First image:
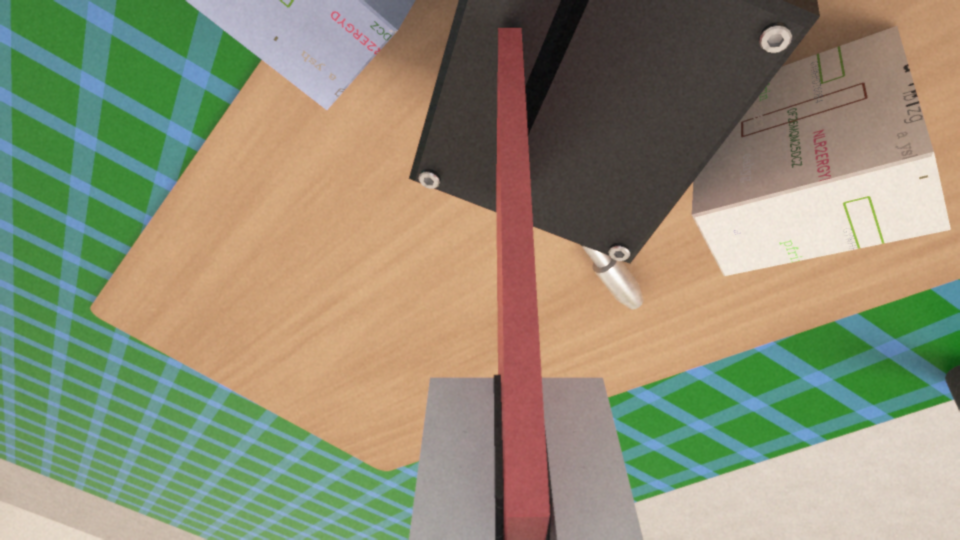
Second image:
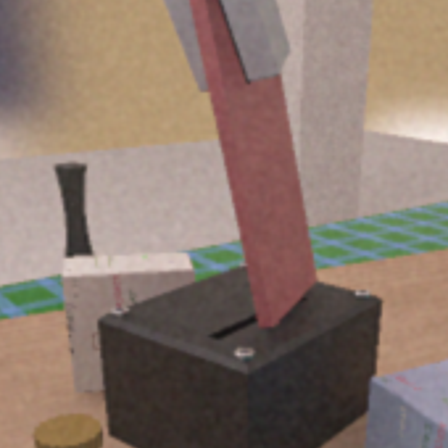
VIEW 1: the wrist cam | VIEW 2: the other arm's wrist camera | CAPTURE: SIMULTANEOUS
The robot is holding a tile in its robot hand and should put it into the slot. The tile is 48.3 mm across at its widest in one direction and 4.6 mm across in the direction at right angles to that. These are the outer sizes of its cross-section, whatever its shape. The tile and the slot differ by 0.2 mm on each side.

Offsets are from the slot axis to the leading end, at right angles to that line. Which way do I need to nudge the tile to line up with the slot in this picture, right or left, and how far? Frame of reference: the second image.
Left, 10.1 mm
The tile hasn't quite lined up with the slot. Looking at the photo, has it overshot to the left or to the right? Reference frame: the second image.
It has overshot to the right.
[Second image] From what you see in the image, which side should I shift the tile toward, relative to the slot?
The left
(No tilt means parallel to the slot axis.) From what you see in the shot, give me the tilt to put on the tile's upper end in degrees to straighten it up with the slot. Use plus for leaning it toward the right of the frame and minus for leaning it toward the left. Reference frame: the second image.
12.4°
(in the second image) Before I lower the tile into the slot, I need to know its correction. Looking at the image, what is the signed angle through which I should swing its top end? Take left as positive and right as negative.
-12.4°
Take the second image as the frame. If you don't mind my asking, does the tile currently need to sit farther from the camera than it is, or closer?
closer
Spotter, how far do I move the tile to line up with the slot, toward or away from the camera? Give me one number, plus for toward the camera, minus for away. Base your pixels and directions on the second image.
+9.0 mm
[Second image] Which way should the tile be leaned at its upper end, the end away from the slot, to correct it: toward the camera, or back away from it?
Toward the camera
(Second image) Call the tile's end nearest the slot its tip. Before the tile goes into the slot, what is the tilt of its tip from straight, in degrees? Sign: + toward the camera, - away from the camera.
+3.8°
